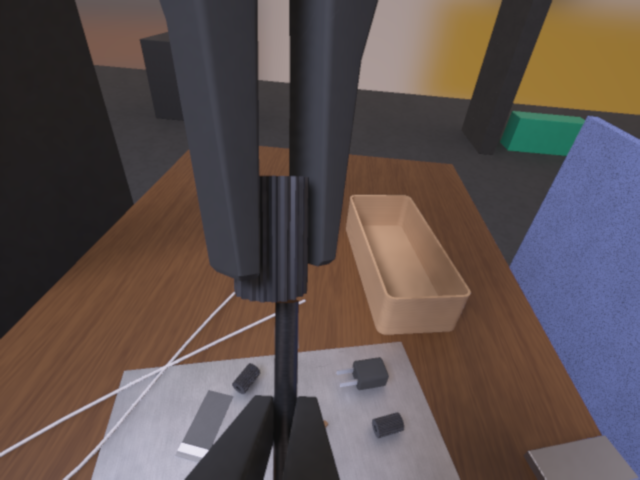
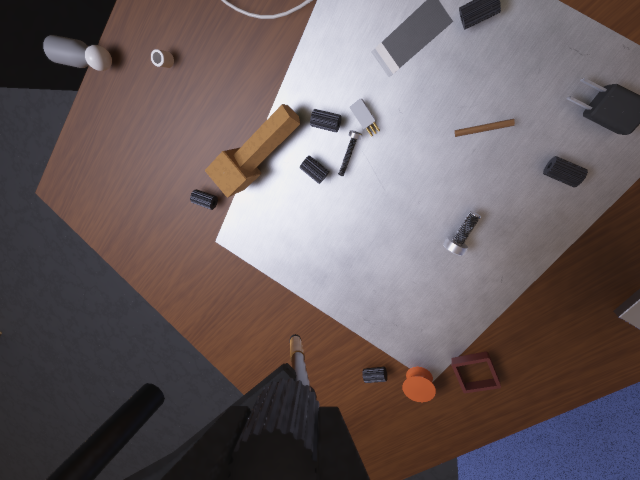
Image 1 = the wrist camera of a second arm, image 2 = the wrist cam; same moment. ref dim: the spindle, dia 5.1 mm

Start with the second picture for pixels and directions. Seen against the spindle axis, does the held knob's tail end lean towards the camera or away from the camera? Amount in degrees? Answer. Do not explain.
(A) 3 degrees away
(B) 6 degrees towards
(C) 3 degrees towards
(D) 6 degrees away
D
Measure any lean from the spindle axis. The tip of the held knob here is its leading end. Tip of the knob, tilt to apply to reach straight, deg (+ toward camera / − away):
-6°
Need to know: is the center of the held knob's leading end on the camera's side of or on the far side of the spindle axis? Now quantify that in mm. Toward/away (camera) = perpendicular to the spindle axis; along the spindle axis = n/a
1 mm to the camera's side
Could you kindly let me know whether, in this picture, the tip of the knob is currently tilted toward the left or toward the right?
The tip is tilted toward the right.
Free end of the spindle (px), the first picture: (287, 300)
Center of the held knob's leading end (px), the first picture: (271, 290)
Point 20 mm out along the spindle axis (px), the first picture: (288, 207)
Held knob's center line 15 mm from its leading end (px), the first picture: (271, 218)
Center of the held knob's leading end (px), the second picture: (287, 410)
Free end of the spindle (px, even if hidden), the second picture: (304, 407)
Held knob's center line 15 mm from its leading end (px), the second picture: (279, 447)
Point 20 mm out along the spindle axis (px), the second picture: (308, 444)
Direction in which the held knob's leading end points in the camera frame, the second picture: [0.01, 0.04, 1.00]
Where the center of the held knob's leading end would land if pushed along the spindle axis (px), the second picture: (287, 407)
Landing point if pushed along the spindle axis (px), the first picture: (271, 302)
